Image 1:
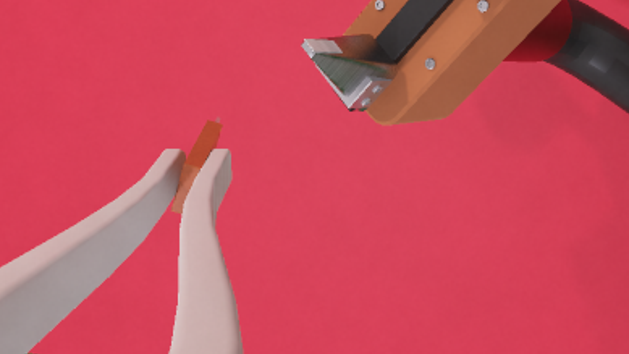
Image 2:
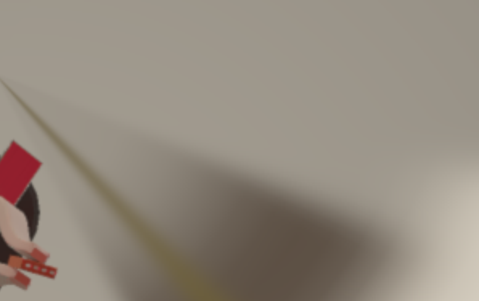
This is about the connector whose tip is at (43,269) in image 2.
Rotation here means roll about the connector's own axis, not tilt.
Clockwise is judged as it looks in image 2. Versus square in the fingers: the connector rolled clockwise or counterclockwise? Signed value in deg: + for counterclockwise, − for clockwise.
18.6

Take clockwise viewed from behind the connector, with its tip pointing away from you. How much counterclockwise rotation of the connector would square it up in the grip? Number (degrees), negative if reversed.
18.6

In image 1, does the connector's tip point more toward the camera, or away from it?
Away
